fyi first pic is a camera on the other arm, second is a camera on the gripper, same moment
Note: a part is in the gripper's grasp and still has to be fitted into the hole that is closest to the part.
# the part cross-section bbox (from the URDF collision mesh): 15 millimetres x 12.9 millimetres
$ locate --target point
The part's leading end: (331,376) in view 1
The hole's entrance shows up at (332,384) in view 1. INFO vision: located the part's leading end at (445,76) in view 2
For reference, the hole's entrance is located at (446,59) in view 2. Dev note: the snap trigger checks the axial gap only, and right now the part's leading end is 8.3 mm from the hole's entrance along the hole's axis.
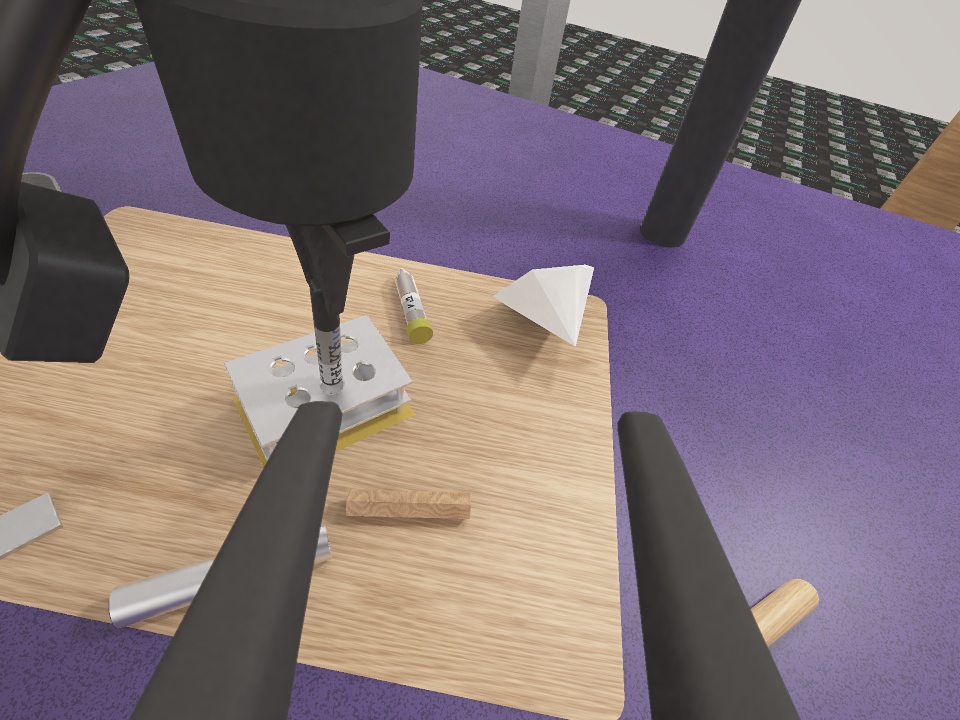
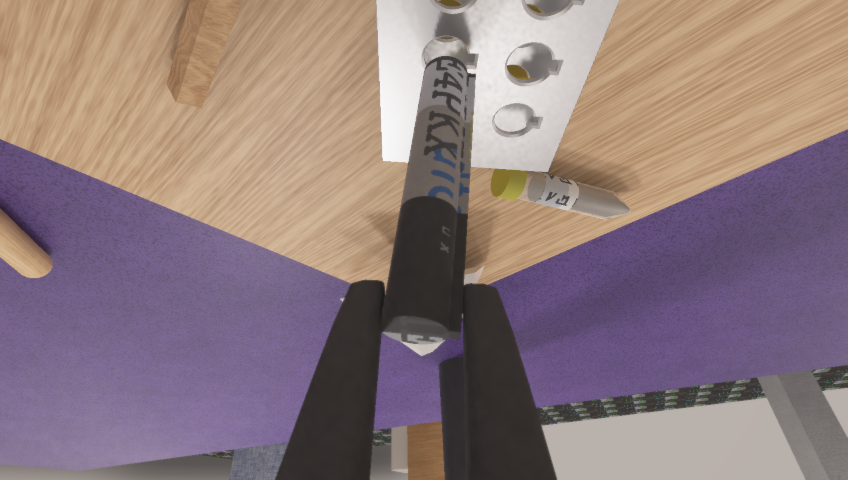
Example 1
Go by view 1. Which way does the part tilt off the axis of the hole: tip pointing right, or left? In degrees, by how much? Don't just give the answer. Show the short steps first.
Tip at (331,376)
50 mm back along its center line: (326,323)
If it were straight, that would be at (324,319)
The difference has a component of 2.0 px right
At about 2.03 px/mm, that's 2.0 / 2.03 = 1.0 mm
Its tail end leans asin(1.0 / 50) = 1° that way, so its tip points left
So: 1 deg left
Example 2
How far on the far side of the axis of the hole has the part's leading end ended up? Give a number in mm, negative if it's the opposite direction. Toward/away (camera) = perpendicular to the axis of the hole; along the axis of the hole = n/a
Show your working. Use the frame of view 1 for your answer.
View 1: tip at (331,376), hole at (332,384)
View 2: tip at (445,76), hole at (446,59)
Let g be the gap along the axis, d the offset away from view 1's camera, and s the offset to the right in view 1
s ≈ 0.1 mm
In view 1 it looks 4.9 mm out along the axis: 0.58 g + 0.81 d = 4.9
In view 2 it looks 0.1 mm across the axis (right is positive): 0.93 d - 0.38 s = 0.1
Solving: g = 8.2 mm, d = 0.1 mm
So: 0.1
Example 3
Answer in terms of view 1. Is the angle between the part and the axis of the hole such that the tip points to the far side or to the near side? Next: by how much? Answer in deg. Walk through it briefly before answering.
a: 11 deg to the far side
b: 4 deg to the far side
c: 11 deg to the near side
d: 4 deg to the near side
If it were straight, the part would be seen about 37° from end-on
It's seen about 33° from end-on
Its tail end leans 37 - 33 = 4° to the near side, so its tip points to the far side
So: b
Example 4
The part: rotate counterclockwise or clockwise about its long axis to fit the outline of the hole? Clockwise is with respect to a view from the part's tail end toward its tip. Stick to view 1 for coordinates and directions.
clockwise
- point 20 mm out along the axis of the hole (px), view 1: (329,364)
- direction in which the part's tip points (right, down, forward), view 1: [-0.20, 0.58, 0.79]
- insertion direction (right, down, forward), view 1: [-0.17, 0.62, 0.77]
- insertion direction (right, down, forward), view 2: [0.05, -0.82, 0.56]
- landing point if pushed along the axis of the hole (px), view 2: (446,59)
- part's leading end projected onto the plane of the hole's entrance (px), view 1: (332,384)
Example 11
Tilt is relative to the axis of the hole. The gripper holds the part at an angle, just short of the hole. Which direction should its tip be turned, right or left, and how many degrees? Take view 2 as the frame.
Left, 3 degrees
